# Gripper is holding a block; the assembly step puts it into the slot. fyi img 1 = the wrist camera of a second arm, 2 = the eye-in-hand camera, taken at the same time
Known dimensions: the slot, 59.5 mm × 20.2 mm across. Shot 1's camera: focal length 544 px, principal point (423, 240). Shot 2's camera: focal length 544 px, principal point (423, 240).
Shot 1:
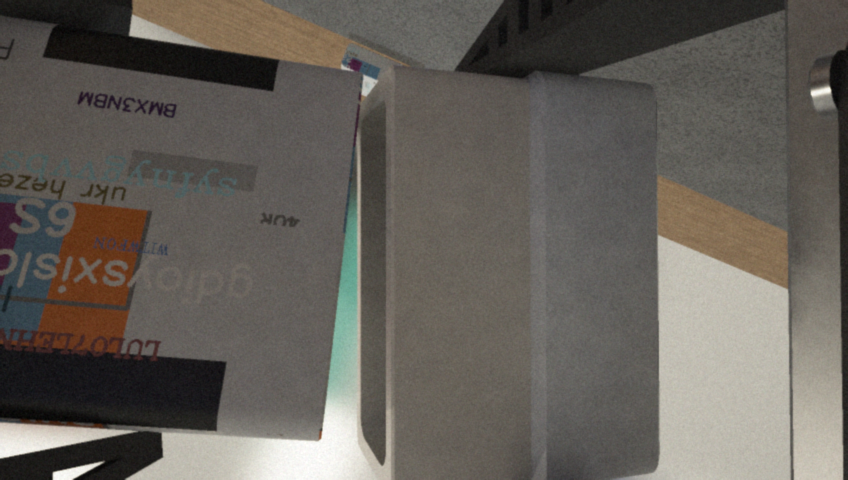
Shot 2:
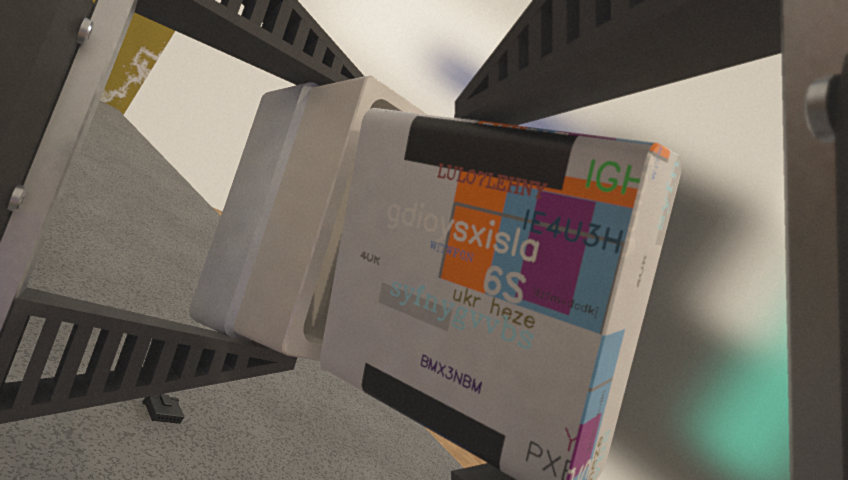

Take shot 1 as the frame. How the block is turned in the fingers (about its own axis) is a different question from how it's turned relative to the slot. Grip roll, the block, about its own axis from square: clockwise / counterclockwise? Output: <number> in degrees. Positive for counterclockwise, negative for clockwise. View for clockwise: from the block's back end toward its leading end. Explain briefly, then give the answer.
Across its leading end, its midline runs from (322, 436) to (361, 97)
Square in the fingers, that would run from (322, 436) to (361, 95)
So it's rolled about 2° counterclockwise
So: 2

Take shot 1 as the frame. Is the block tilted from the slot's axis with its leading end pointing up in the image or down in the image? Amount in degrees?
down, 7°

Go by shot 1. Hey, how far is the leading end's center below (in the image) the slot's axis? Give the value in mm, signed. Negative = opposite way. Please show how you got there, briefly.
Leading end at (343, 250), slot at (372, 278)
Gap along the axis ≈ 5.5 mm
Pushed straight in, it lands at (376, 250)
Its miss has a component of 27.3 px up in the image
Scale that way ≈ 5.88 px/mm
Offset = 27.3 / 5.88 = 4.6 mm
So: -4.6

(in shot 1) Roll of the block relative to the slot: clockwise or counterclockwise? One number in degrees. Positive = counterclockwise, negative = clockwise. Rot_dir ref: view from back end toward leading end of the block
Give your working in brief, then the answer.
Across its leading end, its midline runs from (322, 436) to (361, 97)
Matched to the slot, that would run from (323, 427) to (363, 78)
So it's rolled about 15° counterclockwise
So: 15

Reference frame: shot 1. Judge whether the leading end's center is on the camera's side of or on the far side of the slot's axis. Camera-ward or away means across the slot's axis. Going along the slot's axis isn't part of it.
camera's side

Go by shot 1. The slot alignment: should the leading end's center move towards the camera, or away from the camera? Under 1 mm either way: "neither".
away

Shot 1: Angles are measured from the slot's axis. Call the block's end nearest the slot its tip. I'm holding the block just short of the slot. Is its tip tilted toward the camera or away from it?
Toward the camera.
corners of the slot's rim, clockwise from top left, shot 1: (386, 90), (386, 474), (360, 432), (360, 119)
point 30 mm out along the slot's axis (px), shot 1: (183, 281)
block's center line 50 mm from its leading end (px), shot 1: (11, 214)
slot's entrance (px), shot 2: (370, 226)
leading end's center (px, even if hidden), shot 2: (370, 243)
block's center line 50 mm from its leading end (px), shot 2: (575, 311)
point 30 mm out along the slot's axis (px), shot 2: (465, 235)
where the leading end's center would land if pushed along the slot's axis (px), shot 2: (355, 241)
